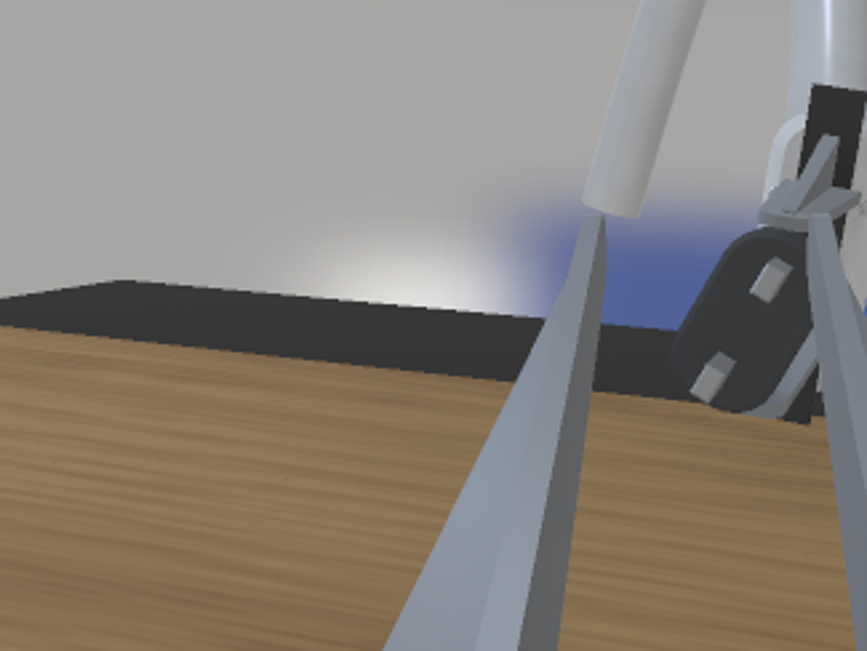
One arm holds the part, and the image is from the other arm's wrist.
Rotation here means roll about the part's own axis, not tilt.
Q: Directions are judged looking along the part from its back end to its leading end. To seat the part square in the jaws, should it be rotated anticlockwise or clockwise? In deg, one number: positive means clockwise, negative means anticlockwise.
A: 21
